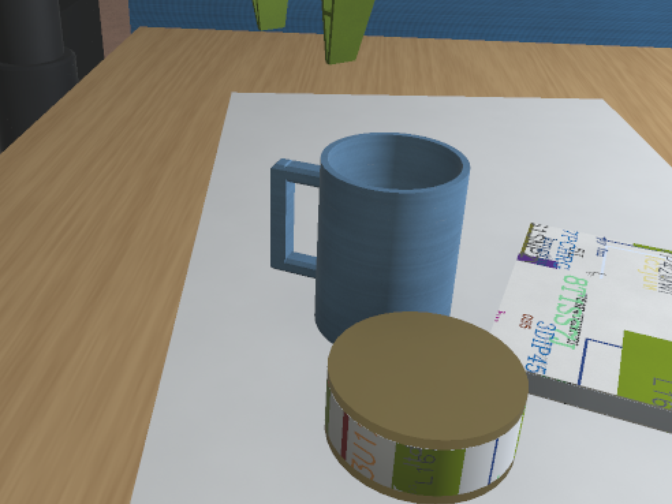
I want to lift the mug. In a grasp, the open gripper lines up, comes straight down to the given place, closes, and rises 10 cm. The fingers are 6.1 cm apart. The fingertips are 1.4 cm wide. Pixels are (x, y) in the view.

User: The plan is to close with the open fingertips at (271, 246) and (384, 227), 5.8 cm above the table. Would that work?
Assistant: Yes
